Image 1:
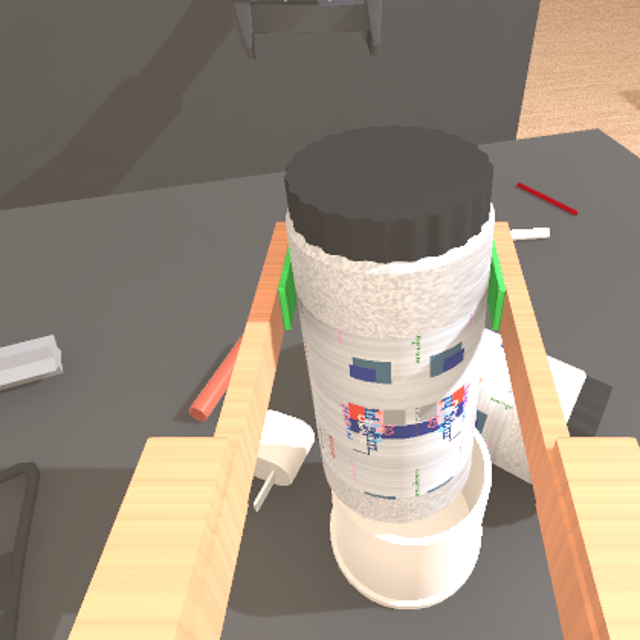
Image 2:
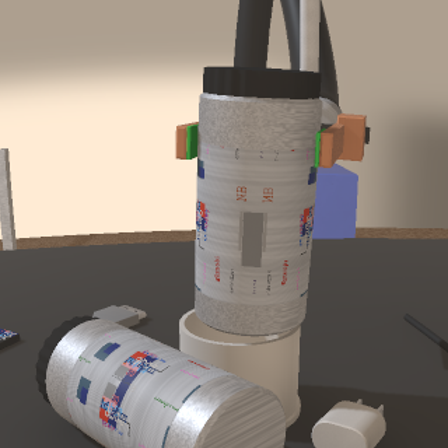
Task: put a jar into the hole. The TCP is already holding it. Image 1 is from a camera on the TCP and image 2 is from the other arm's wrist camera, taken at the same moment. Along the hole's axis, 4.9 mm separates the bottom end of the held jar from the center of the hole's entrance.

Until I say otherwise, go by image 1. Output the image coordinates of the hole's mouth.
(410, 461)
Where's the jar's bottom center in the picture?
(397, 453)
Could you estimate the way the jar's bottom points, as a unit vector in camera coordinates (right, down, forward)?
[0.02, 0.82, 0.57]
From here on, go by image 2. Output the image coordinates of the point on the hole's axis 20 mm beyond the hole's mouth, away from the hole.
(239, 286)
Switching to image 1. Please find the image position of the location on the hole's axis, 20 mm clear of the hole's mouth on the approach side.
(413, 432)
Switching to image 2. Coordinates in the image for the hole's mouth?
(239, 321)
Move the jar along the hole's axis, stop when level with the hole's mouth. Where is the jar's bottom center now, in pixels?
(250, 322)
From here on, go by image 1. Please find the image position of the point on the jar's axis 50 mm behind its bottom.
(394, 366)
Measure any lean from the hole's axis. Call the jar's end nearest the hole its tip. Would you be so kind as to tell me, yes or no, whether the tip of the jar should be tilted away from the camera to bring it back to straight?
Yes
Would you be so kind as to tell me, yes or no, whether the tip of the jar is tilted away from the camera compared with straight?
No
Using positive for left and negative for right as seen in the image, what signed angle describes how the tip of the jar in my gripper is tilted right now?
-3°
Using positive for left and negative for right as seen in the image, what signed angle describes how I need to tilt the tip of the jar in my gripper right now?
3°
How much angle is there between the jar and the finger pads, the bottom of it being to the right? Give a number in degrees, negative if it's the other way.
1
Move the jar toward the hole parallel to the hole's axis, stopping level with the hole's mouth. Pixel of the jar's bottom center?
(396, 460)
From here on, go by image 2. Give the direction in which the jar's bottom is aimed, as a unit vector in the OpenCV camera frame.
[-0.05, 0.89, 0.45]
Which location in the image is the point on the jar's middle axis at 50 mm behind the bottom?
(254, 223)
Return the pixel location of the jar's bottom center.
(250, 314)
